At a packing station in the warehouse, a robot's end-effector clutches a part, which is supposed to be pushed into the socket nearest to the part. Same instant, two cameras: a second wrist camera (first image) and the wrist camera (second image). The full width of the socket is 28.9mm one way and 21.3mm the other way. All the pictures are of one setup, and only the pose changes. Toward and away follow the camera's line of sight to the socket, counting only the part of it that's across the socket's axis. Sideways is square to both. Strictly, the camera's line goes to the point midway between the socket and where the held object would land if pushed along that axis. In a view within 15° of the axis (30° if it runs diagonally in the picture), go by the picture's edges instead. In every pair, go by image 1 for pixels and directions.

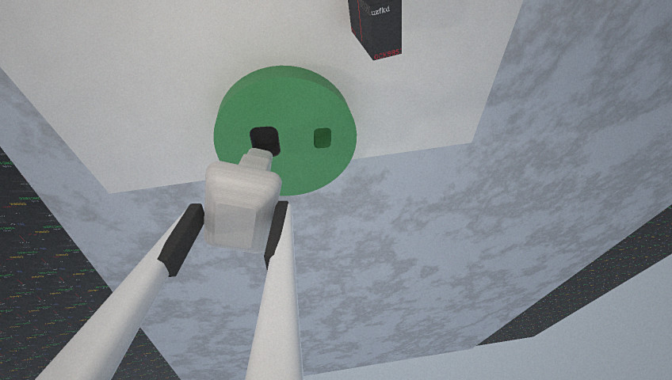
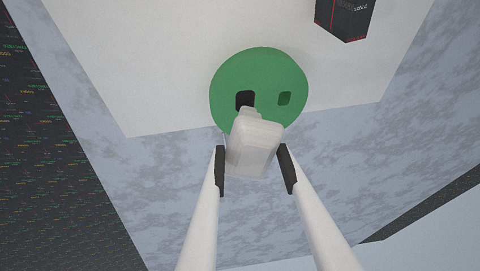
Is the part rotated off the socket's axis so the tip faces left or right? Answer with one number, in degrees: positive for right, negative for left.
9
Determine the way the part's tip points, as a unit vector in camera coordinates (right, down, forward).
[-0.04, -0.55, 0.83]

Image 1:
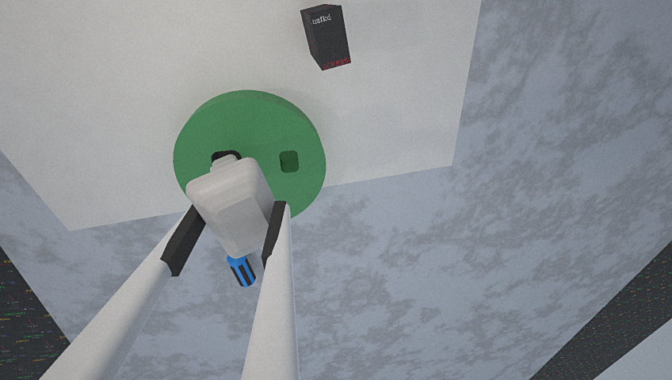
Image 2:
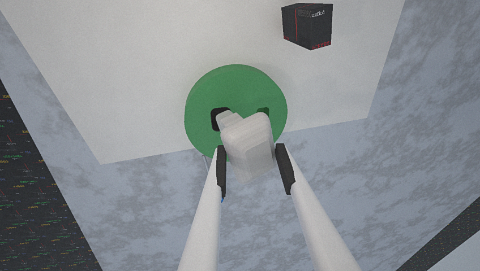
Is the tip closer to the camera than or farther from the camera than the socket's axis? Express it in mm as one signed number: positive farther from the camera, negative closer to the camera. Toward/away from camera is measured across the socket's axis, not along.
-5.6
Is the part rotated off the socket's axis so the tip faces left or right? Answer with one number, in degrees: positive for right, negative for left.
-12
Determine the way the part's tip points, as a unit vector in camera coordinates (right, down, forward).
[-0.42, -0.45, 0.79]

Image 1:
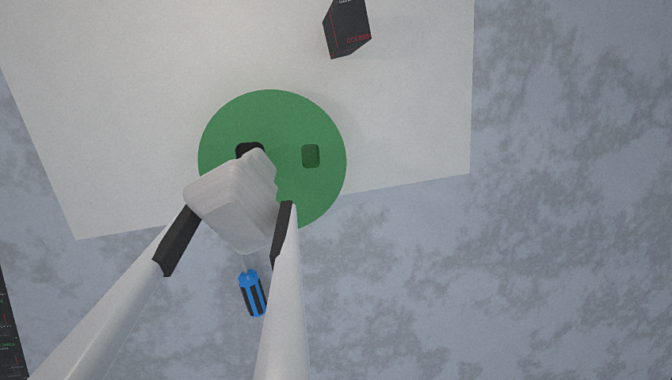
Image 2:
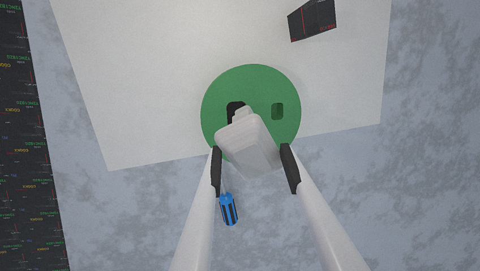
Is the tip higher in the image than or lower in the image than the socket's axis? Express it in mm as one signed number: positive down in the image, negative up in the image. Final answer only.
-0.6
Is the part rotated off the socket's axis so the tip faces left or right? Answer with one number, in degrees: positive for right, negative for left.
8
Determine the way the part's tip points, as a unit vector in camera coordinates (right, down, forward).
[-0.04, -0.55, 0.83]
